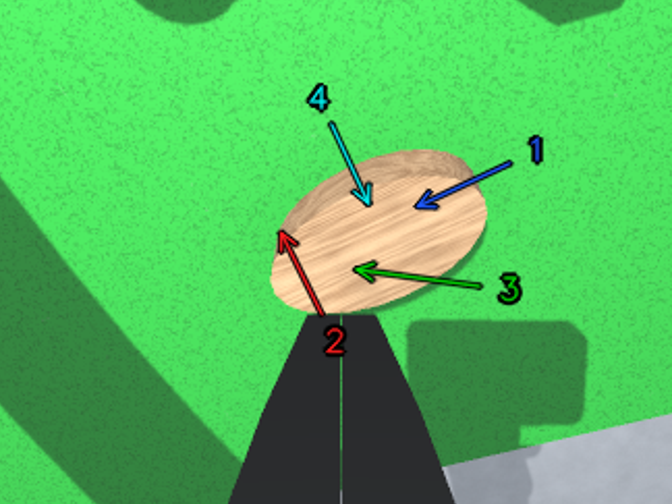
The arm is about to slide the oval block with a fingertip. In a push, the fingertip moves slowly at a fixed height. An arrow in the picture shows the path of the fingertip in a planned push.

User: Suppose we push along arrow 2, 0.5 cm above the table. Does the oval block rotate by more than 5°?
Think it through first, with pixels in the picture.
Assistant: The push goes from (322, 314) to (281, 233).
In the picture, it goes mostly up.
The center of mass is at (375, 231). Projected to the push's height, it's at (374, 221).
The push's line passes left of the center of mass.
Pushing up, left of the center of mass, turns it clockwise.
Answer: Yes
